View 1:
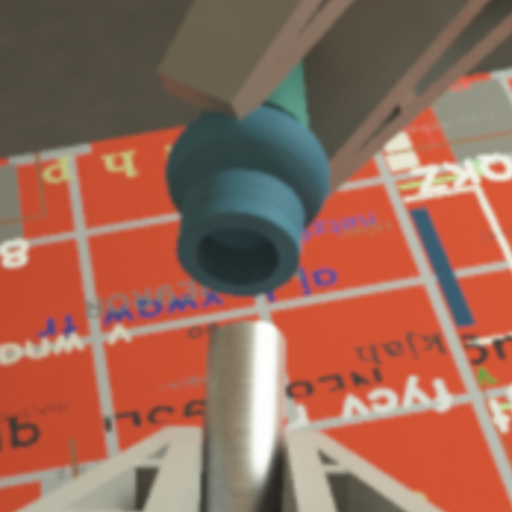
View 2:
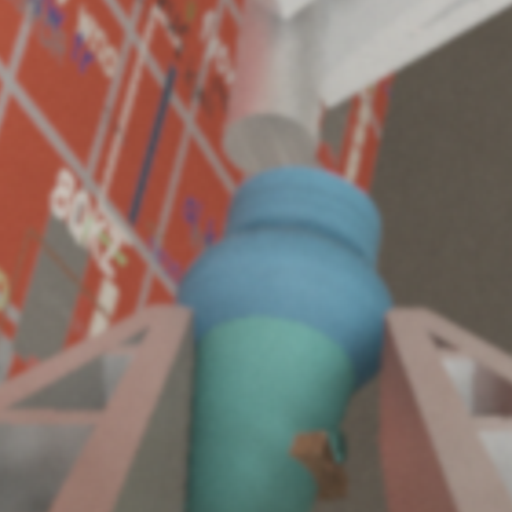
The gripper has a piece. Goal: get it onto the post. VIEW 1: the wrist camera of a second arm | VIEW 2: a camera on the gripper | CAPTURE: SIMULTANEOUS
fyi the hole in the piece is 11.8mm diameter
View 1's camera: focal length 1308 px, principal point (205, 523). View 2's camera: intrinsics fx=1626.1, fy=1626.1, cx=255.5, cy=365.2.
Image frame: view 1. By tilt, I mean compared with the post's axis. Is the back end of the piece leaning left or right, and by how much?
Right, 4°
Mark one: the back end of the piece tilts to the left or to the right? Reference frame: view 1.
right
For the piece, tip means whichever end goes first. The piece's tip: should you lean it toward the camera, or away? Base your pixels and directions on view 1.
away
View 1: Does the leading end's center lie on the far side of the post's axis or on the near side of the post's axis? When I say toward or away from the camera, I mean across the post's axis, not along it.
Near side
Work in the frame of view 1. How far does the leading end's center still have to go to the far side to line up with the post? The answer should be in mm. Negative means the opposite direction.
4.8
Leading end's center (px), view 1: (237, 257)
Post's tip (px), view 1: (246, 344)
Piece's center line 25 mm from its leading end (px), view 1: (253, 130)
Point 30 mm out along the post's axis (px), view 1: (252, 180)
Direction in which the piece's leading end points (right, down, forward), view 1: [-0.11, 0.86, -0.50]
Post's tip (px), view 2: (269, 146)
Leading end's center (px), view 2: (304, 221)
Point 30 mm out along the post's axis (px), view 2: (243, 348)
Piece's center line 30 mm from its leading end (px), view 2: (261, 430)
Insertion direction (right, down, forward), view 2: [0.10, -0.80, 0.59]
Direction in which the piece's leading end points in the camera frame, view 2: [0.16, -0.77, 0.62]
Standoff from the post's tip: 11.4 mm
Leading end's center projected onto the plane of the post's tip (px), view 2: (312, 148)
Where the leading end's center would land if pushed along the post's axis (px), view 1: (234, 323)
